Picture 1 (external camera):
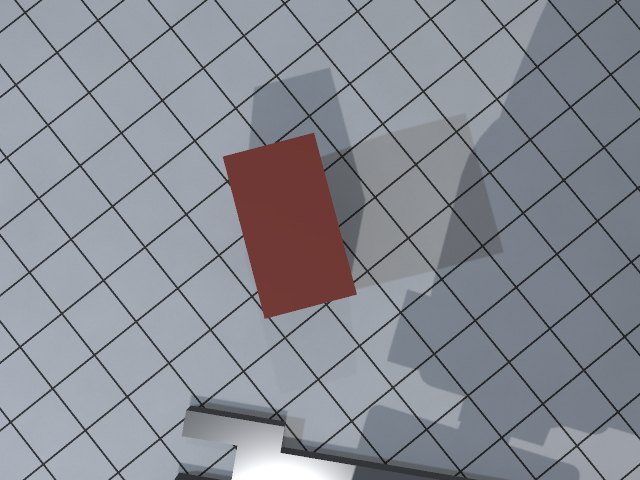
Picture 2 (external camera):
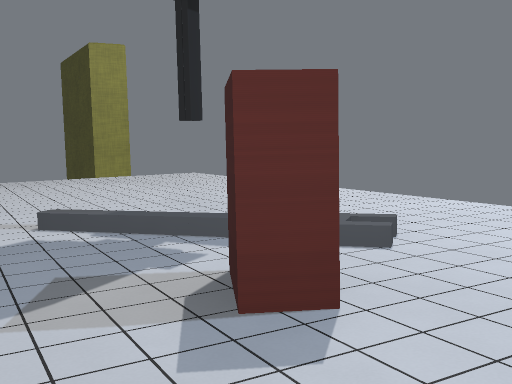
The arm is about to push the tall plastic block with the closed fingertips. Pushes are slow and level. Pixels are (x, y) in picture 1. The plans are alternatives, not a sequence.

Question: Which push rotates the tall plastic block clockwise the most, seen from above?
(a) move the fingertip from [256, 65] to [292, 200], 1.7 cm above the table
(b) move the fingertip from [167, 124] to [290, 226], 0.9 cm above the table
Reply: (b)

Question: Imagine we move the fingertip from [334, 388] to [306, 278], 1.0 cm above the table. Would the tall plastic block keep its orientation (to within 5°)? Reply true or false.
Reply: true

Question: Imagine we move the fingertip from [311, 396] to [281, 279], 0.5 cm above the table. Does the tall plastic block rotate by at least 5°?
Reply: Yes

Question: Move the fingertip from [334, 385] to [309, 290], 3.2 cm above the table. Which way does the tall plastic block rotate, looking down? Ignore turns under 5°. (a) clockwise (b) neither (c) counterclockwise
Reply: b

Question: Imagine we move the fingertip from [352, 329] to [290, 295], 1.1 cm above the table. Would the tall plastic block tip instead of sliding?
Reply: No

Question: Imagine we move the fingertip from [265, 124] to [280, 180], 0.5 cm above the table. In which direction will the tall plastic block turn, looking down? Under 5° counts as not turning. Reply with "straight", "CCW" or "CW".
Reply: straight

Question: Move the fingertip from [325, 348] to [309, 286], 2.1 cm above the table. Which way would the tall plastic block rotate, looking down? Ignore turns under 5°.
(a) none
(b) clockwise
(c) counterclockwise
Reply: a

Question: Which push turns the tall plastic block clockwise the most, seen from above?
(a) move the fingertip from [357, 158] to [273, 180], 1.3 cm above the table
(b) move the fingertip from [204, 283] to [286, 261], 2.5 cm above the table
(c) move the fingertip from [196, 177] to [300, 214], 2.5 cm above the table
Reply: (c)

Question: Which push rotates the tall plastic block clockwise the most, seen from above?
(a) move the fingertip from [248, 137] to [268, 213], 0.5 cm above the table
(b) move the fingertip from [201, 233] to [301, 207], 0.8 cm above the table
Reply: (b)
